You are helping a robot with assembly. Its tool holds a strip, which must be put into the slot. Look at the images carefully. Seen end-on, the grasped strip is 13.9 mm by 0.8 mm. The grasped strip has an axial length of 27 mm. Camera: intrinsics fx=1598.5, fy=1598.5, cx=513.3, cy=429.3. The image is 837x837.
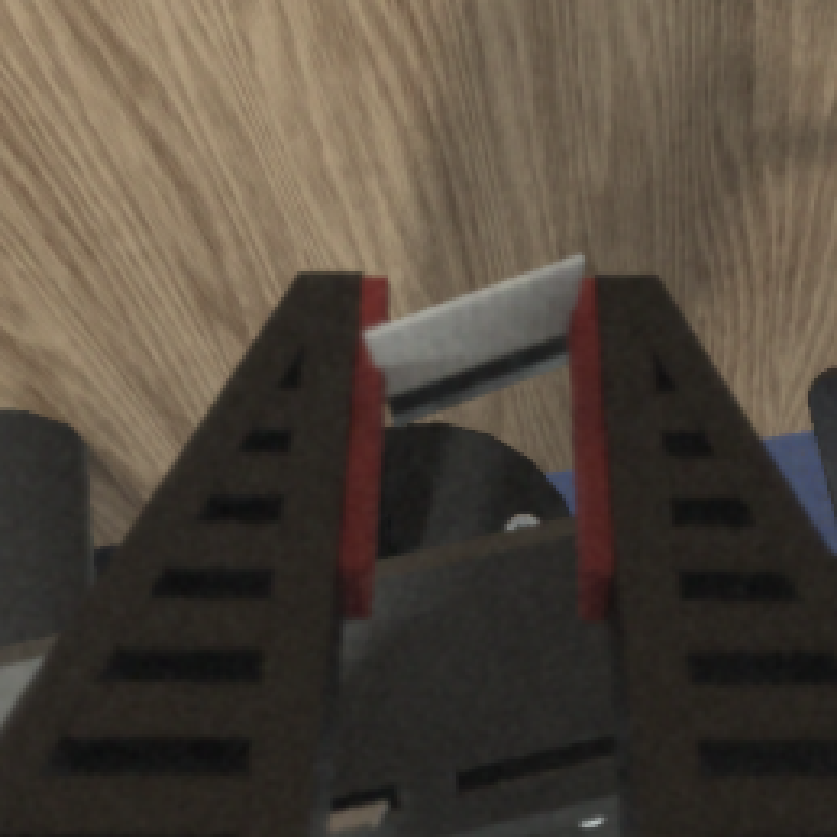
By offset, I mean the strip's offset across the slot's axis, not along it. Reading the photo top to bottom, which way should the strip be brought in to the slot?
Toward the bottom
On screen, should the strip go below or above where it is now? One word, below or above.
below
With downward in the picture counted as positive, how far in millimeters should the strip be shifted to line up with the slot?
+27.9 mm
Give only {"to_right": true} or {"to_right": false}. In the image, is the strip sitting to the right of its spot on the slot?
{"to_right": false}
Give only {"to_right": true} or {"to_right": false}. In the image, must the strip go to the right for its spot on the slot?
{"to_right": true}
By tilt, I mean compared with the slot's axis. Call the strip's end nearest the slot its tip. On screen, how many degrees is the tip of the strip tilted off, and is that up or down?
2°, down
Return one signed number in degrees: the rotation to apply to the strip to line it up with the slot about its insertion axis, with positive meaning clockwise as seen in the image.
7
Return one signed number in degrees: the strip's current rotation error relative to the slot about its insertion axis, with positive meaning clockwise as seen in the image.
-7
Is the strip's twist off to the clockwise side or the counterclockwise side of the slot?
counterclockwise
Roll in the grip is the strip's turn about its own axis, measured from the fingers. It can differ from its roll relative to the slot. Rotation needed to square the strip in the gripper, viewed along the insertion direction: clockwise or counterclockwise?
Clockwise
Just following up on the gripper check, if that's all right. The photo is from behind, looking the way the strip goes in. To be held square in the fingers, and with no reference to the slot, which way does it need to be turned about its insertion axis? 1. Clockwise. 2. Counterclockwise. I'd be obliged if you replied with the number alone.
1
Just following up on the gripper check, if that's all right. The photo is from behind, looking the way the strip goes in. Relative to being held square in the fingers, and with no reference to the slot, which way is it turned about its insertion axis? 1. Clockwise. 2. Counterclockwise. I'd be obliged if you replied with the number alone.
2
